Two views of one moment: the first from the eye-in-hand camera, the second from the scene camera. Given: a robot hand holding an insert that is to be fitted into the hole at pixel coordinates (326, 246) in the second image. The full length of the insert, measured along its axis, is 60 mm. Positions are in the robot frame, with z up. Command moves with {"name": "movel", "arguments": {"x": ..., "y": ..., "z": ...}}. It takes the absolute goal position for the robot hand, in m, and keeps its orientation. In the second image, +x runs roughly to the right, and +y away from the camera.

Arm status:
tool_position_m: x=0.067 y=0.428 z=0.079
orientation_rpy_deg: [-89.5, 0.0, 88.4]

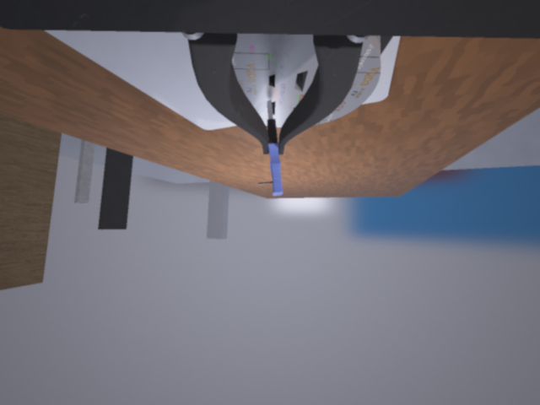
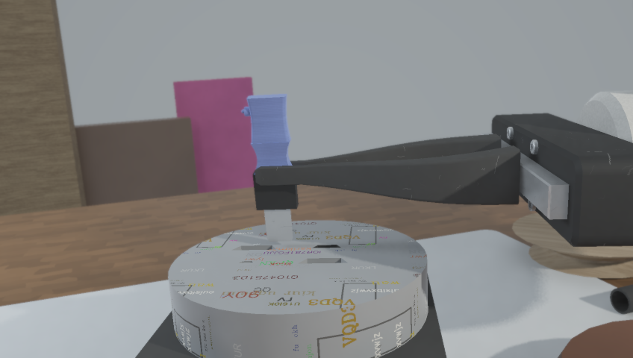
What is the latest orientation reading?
[-89.5, 0.0, 88.4]
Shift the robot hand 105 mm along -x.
{"name": "movel", "arguments": {"x": -0.038, "y": 0.428, "z": 0.079}}
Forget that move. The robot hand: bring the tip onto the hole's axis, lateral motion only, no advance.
{"name": "movel", "arguments": {"x": 0.086, "y": 0.426, "z": 0.079}}
